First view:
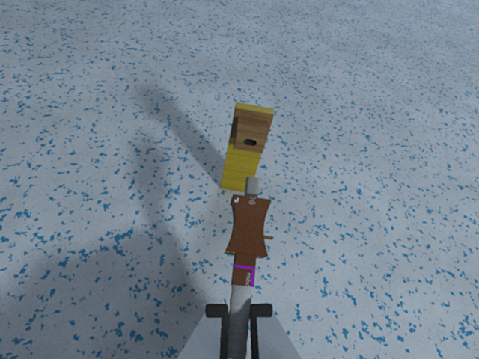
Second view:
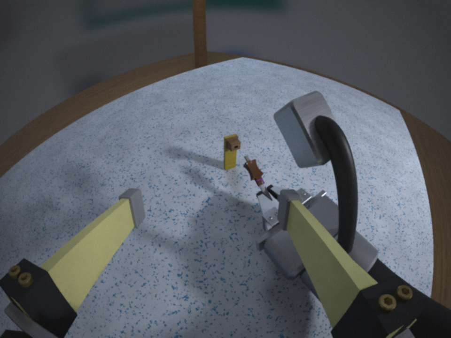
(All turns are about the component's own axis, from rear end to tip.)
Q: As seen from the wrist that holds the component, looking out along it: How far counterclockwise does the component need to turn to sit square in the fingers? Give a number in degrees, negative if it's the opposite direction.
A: 7.6
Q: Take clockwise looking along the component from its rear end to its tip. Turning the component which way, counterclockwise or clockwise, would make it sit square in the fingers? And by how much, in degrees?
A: Counterclockwise, 7.6°
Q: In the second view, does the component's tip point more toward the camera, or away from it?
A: Away
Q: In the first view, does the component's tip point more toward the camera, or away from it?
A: Away
